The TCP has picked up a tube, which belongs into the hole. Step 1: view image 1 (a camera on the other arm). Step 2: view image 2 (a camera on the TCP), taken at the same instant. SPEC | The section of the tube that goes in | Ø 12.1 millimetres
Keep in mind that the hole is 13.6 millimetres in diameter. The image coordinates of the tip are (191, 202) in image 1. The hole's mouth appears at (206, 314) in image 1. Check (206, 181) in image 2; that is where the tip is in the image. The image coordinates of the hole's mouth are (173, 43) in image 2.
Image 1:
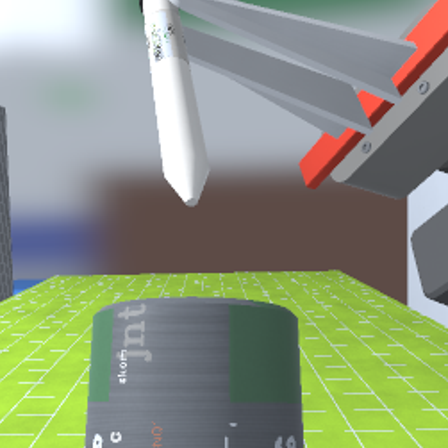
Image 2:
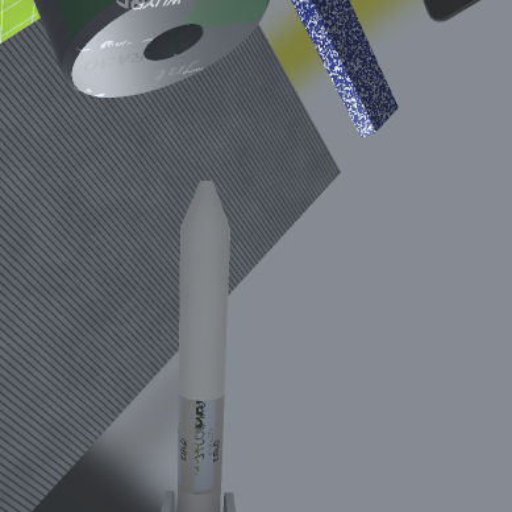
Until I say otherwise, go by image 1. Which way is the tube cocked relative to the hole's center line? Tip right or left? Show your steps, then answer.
Tip at (191, 202)
50 mm back along its center line: (172, 78)
If it were straight, that would be at (193, 34)
The difference has a component of 23.0 px left
At about 3.42 px/mm, that's 23.0 / 3.42 = 6.7 mm
Its back end leans asin(6.7 / 50) = 8° that way, so its tip points right
Answer: right
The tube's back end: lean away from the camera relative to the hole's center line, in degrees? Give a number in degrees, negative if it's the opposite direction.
20
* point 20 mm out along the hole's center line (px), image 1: (206, 232)
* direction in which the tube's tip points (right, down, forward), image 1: [0.13, 0.79, -0.60]
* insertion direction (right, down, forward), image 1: [-0.01, 0.95, -0.30]
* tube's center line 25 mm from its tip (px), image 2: (203, 286)
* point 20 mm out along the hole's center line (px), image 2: (205, 139)
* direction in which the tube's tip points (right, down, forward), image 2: [0.02, -0.98, -0.21]
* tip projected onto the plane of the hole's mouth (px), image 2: (163, 53)
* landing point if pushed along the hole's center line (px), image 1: (190, 315)
